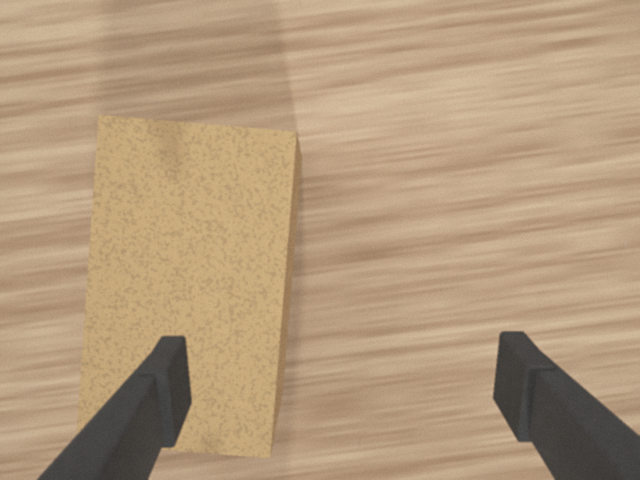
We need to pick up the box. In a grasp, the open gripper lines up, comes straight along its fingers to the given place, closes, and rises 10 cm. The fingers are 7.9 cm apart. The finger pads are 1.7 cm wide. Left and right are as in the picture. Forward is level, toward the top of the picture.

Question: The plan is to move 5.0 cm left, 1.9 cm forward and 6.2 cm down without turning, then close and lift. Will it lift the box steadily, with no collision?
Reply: Yes
